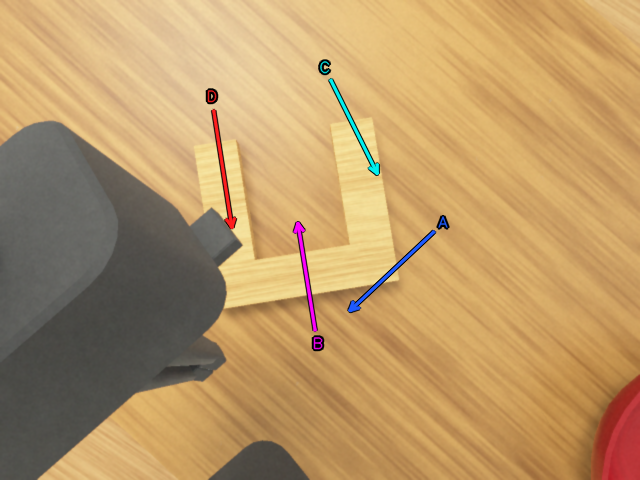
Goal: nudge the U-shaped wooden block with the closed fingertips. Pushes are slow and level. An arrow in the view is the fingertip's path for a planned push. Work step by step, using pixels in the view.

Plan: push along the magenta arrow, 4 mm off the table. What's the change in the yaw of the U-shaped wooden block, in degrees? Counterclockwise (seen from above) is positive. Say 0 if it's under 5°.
Center of mass: [298, 226]
Path: [315, 330] to [297, 223]
The line of the push goes through the center of mass.
That leaves almost no lever to turn it.
Answer: 0
